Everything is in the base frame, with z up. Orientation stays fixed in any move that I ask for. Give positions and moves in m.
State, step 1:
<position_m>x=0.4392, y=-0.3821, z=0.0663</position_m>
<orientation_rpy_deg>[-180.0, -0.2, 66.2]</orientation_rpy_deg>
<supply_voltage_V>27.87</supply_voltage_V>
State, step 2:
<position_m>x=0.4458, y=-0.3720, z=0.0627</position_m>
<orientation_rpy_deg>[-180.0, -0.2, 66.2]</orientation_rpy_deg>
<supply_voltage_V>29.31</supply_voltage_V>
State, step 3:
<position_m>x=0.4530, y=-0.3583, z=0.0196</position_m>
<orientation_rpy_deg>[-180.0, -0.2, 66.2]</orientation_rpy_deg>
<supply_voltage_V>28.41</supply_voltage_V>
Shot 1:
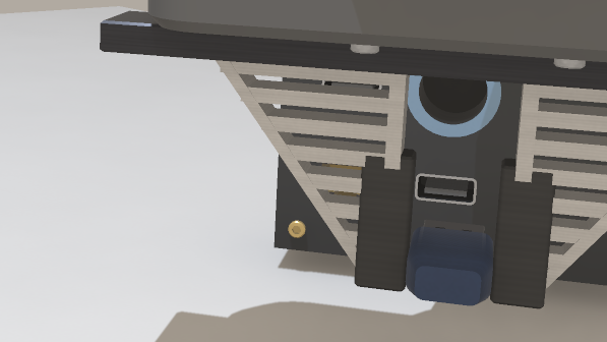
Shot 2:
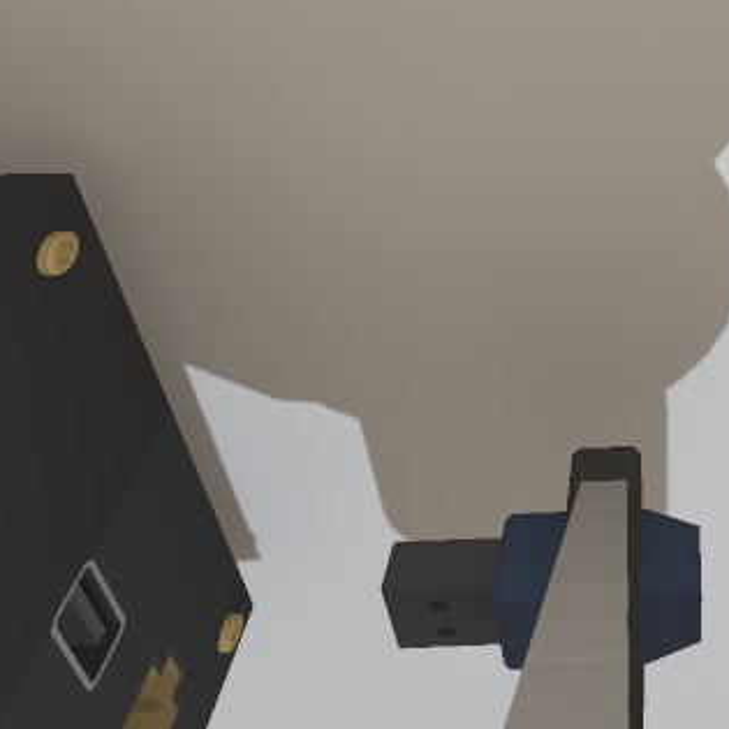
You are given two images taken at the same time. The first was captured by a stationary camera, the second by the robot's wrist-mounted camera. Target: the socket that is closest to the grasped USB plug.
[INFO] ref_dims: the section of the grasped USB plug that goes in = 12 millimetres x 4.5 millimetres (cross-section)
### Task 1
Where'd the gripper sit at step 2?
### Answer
x=0.4458, y=-0.3720, z=0.0627
